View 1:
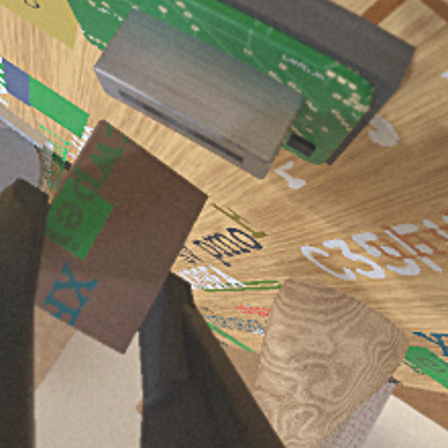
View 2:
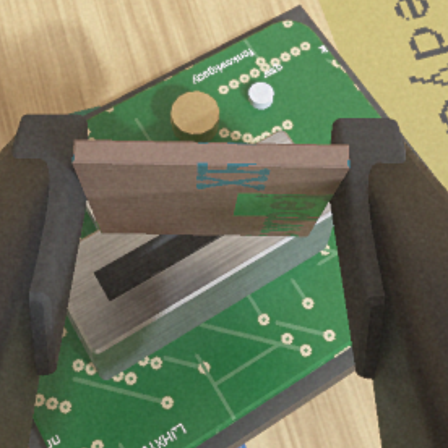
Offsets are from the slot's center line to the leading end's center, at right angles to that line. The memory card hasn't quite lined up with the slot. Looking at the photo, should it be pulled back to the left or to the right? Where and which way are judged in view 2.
It should be pulled back to the left.
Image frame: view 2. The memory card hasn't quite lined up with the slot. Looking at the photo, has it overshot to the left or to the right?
It has overshot to the right.
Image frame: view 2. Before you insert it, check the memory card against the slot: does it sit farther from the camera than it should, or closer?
Closer
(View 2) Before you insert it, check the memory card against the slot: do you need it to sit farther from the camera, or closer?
Farther
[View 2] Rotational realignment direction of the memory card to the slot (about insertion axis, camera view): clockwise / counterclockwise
counterclockwise
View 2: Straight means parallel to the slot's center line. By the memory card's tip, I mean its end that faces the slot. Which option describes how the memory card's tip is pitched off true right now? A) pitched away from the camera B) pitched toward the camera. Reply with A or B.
A
